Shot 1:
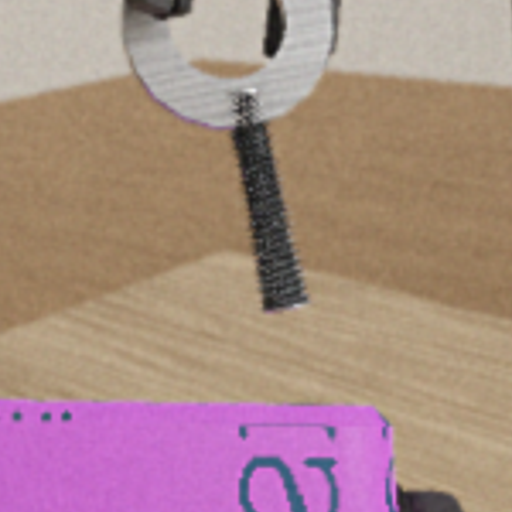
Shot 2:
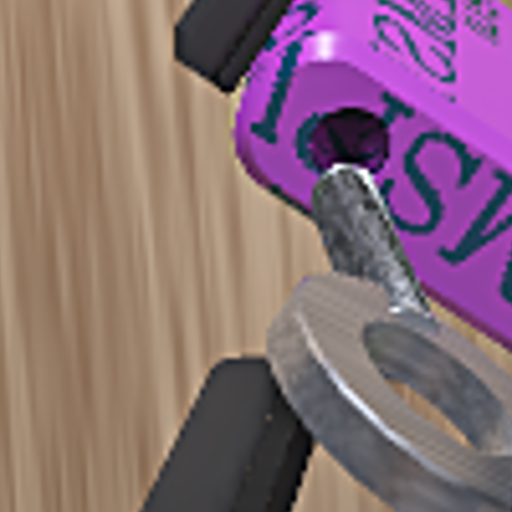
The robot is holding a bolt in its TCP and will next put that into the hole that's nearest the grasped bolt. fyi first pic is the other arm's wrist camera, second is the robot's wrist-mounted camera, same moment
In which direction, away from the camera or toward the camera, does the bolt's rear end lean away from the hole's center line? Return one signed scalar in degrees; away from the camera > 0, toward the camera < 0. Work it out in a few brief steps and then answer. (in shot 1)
If it were straight, the bolt would be seen about 93° from end-on
It's seen about 84° from end-on
Its rear end leans 93 - 84 = 9° toward the camera, so its tip points away from the camera
=> -9
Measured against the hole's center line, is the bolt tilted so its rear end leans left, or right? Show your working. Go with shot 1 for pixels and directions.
Tip at [286, 308]
20 mm back along its center line: [241, 91]
If it were straight, that would be at [279, 92]
The difference has a component of 37.7 px left
At about 10.23 px/mm, that's 37.7 / 10.23 = 3.7 mm
Its rear end leans asin(3.7 / 20) = 11° that way, so its tip points right
=> Left
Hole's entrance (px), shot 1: [287, 404]
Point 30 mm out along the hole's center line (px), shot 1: [276, 73]
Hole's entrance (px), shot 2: [349, 147]
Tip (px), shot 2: [343, 195]
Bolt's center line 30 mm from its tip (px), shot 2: [438, 440]
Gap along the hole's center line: 8.1 mm
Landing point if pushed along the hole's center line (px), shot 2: [349, 145]
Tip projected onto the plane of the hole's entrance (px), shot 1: [290, 404]
